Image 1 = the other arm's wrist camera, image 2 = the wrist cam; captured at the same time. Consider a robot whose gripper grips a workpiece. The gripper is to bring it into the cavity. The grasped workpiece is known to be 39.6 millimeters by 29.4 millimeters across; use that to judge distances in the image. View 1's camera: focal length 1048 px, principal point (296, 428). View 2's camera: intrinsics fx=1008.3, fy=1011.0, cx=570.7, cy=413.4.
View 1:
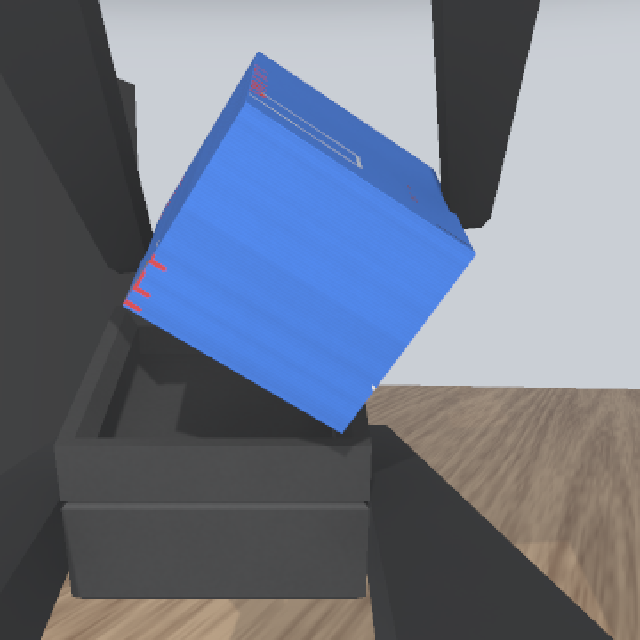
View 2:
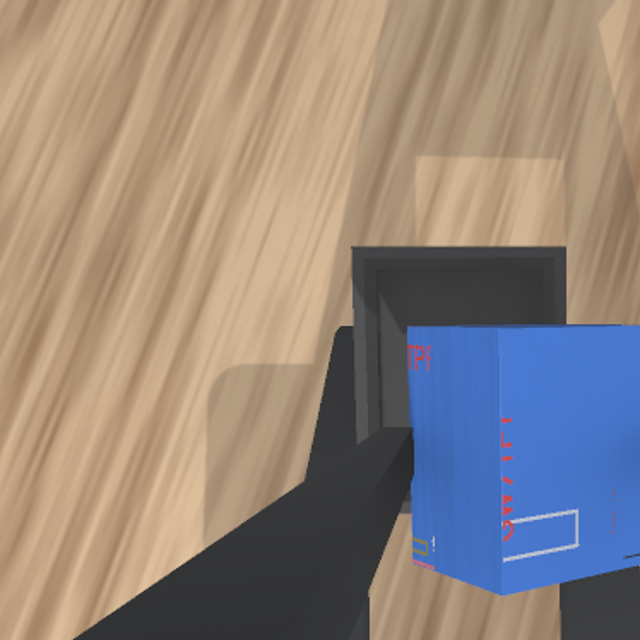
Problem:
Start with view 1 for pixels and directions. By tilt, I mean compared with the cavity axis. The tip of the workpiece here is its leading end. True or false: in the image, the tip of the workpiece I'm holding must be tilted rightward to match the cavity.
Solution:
True
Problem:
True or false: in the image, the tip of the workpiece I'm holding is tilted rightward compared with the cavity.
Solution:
False
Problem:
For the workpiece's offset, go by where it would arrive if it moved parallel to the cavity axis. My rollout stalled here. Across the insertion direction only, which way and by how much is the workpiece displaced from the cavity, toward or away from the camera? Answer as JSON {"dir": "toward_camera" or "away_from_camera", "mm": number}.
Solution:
{"dir": "toward_camera", "mm": 9.6}
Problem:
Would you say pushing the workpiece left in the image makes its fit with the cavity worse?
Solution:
No
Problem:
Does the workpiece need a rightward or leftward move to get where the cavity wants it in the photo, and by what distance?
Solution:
Leftward, 2.7 mm
